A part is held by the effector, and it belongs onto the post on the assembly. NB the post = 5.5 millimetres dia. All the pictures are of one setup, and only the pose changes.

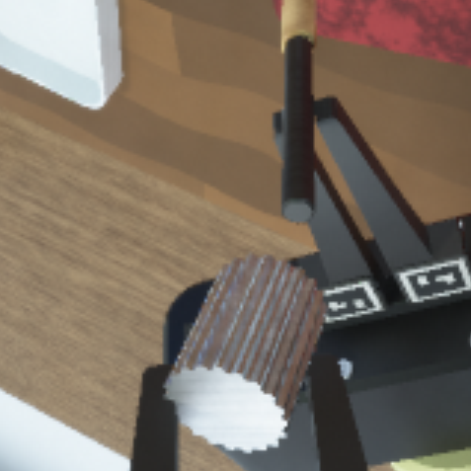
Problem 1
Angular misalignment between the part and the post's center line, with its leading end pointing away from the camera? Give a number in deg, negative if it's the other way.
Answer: 1.2

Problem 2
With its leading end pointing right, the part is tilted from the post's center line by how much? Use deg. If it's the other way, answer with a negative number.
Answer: 15.2

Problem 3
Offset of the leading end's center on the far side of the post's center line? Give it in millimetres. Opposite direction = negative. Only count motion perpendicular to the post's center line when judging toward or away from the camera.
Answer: -2.3

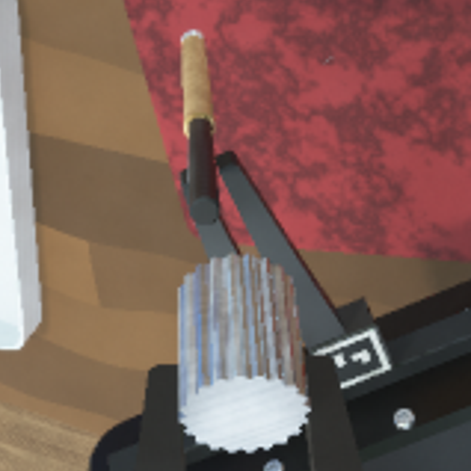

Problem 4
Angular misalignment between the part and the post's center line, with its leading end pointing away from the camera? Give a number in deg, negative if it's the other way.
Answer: -20.1

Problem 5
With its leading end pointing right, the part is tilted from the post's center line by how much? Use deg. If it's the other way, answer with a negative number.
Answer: 2.0

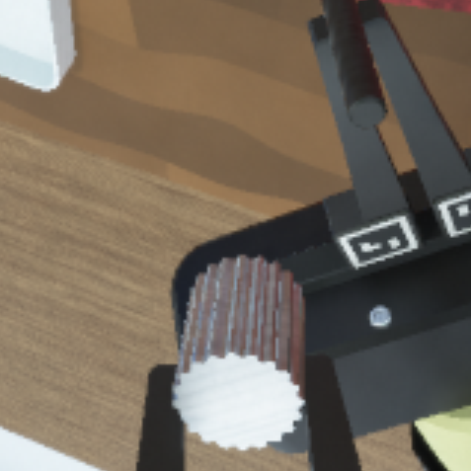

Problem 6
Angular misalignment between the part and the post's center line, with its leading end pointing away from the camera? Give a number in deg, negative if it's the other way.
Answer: 11.2

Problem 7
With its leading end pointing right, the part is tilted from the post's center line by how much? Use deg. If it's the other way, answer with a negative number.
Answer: 5.1

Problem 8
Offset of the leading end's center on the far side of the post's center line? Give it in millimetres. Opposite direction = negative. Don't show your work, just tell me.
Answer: 19.9

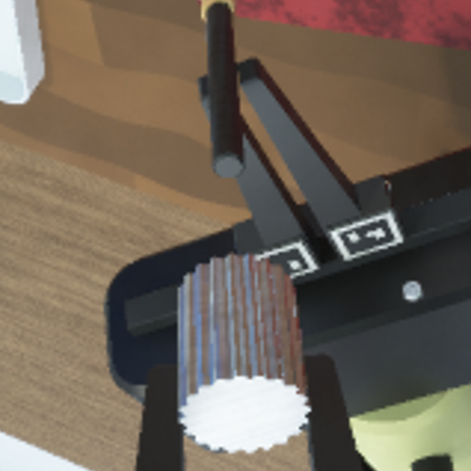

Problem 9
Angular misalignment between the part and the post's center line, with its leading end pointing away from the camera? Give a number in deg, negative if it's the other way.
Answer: 0.0

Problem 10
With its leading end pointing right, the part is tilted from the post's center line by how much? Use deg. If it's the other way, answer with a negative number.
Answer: 0.0

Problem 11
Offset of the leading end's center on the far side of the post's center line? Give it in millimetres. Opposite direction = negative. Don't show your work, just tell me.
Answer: 0.0

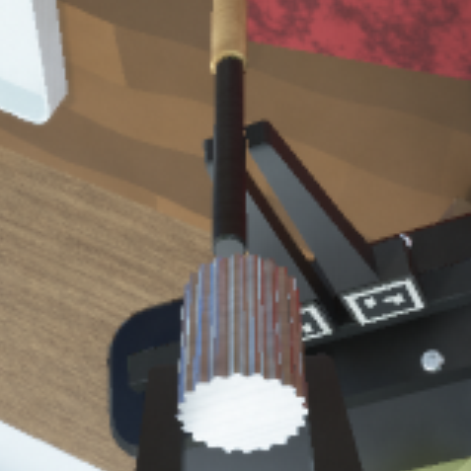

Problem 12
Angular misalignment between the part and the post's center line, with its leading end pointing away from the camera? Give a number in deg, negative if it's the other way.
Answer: 0.4

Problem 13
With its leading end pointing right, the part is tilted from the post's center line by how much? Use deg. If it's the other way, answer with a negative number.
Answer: 0.1

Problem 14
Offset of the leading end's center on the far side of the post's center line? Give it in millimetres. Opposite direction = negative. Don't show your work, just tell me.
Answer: -0.8

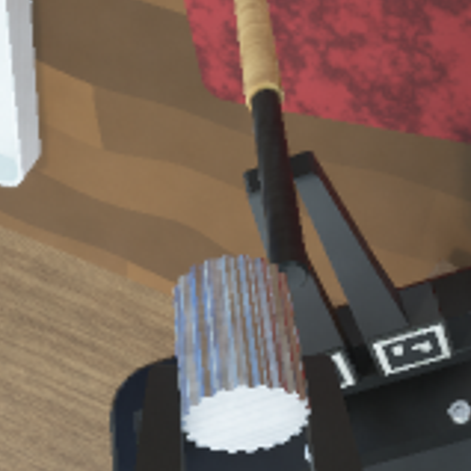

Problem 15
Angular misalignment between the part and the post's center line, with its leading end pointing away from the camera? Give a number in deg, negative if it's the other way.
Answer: -10.2

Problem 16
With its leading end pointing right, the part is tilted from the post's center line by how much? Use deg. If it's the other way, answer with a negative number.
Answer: -1.9

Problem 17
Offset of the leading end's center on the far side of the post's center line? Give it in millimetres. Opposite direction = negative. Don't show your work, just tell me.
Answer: 0.1

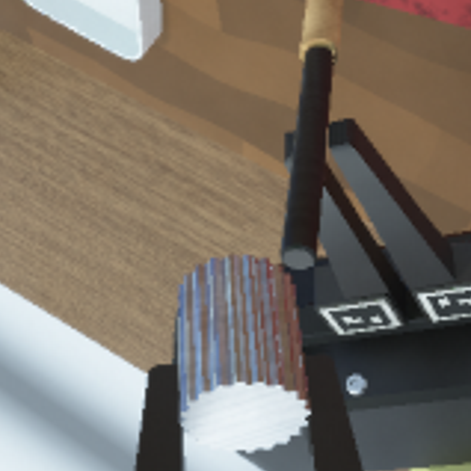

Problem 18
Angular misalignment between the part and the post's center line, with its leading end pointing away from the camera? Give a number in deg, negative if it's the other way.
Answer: 1.7

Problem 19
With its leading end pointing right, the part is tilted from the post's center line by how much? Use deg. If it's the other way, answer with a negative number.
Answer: -10.3

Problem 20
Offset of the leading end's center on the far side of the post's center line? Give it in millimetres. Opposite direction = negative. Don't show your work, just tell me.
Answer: -0.1

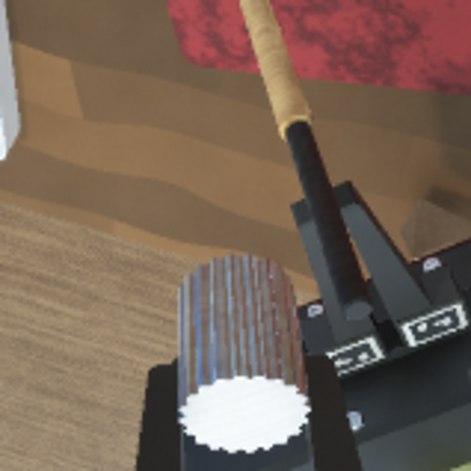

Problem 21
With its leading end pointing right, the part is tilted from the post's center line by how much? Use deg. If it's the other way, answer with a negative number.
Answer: 5.8

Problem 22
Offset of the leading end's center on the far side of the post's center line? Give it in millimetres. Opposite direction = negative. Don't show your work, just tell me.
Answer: -22.4
